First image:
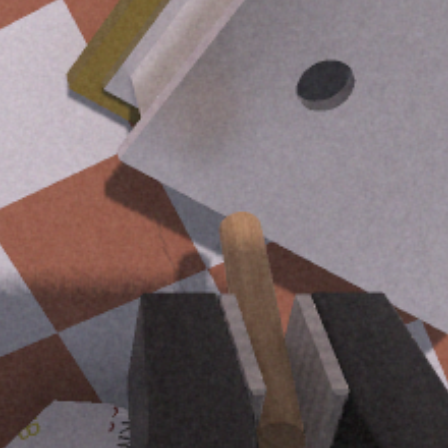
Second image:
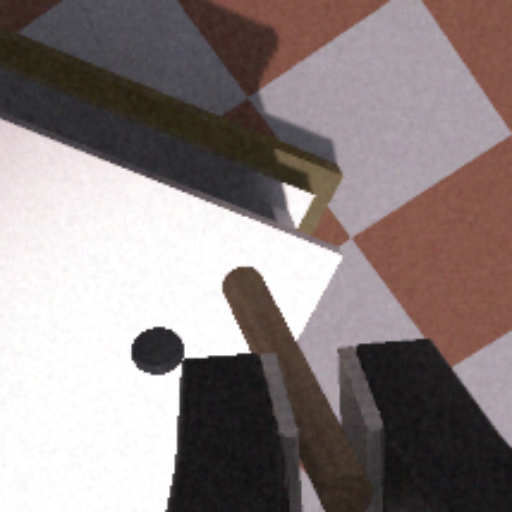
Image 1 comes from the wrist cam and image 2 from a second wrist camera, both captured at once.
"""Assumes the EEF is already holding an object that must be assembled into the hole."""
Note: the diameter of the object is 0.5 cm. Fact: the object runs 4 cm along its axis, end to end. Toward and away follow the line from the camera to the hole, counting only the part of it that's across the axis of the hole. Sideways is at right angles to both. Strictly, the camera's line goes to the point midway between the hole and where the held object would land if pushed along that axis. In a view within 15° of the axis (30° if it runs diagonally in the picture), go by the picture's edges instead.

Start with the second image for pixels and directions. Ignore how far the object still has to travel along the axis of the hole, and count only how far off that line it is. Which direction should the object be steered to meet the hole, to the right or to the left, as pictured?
It should be steered to the left.

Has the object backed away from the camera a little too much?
No

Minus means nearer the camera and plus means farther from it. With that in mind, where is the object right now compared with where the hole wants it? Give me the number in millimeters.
-12.2 mm

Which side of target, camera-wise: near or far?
Near.

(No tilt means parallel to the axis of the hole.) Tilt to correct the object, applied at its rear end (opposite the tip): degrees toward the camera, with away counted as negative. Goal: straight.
3.8°

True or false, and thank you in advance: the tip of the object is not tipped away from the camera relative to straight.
True

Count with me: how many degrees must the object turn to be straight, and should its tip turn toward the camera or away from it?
3.8 degrees, away from the camera.

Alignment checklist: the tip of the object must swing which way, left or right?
right
